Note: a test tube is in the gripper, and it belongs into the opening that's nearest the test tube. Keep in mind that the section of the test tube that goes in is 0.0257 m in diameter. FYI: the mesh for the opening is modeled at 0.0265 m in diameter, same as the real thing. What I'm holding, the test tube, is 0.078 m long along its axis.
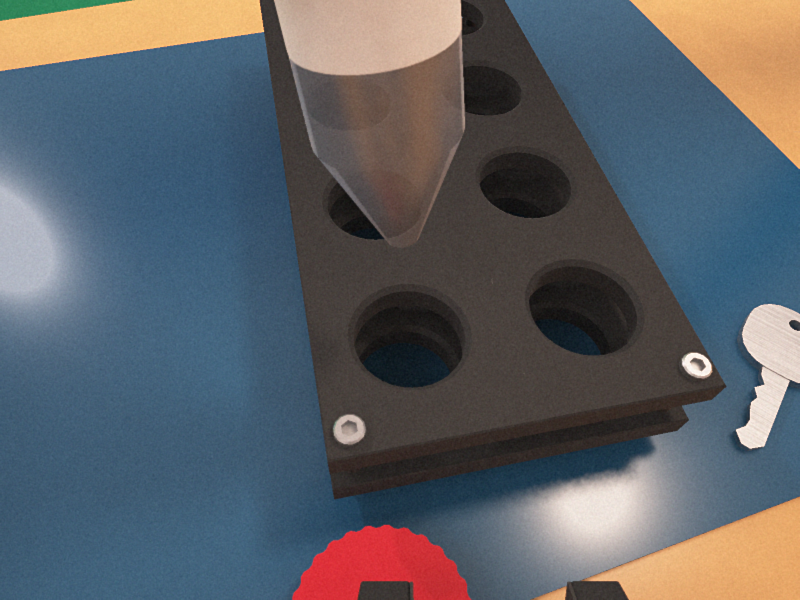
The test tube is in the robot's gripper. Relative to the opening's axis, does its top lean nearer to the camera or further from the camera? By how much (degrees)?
9° further
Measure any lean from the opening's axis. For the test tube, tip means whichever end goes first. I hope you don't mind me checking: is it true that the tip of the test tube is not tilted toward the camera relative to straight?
No
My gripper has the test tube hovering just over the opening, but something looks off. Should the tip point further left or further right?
Further left.
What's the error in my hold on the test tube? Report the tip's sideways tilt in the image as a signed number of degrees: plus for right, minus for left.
9°
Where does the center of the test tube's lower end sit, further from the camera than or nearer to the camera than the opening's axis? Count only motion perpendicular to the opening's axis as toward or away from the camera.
further
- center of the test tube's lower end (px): (402, 236)
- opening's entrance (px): (409, 334)
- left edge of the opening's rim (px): (353, 329)
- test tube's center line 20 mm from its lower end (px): (389, 145)
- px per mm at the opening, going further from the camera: 3.6
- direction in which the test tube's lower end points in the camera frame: [0.12, 0.69, 0.72]
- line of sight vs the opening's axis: 31°
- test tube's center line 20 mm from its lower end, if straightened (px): (408, 157)
